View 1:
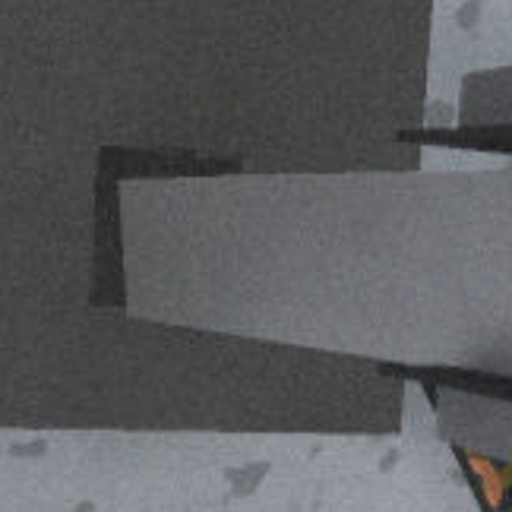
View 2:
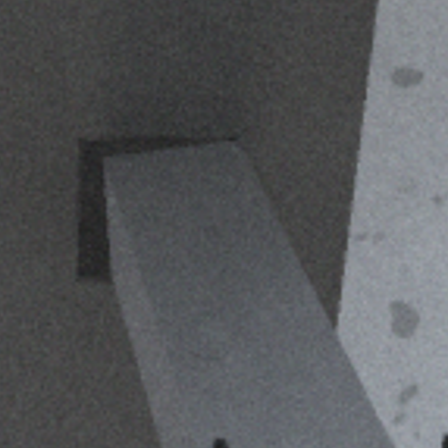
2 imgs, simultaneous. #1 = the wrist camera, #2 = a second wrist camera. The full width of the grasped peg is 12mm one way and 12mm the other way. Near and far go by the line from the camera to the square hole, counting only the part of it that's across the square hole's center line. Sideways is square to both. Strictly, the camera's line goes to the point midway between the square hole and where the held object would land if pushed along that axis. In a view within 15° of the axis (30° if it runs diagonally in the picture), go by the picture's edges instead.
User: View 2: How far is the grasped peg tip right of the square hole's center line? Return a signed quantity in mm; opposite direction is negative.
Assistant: 2
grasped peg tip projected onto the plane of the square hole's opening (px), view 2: (169, 202)
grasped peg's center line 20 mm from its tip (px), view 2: (212, 309)
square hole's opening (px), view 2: (154, 210)
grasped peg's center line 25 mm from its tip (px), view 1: (307, 252)
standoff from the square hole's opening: 2 mm
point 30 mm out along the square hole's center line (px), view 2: (217, 360)
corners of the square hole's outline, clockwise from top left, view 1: (102, 144), (246, 159), (236, 308), (94, 300)
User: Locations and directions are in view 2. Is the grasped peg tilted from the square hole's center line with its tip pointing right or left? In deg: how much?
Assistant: 1 degree right
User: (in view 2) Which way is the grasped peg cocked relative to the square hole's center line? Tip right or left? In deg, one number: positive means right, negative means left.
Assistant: 1
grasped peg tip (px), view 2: (173, 210)
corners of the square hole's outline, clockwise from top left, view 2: (83, 141), (234, 138), (222, 276), (77, 279)
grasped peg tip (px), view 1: (187, 245)
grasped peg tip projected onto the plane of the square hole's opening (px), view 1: (179, 244)
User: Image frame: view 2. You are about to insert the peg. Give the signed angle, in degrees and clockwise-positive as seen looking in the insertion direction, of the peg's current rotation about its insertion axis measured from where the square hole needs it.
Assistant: -7°
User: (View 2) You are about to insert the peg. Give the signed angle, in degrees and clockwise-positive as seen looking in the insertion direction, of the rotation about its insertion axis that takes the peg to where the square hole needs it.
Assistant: +7°
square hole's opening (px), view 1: (171, 228)
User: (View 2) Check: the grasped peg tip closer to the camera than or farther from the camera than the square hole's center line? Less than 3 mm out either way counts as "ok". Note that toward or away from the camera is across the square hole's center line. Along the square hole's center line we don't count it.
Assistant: ok
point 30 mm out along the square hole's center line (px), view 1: (323, 240)
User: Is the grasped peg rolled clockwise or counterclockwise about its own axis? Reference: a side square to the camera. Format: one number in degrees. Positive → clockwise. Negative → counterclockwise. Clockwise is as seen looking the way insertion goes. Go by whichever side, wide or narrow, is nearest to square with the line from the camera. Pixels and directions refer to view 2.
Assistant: 16
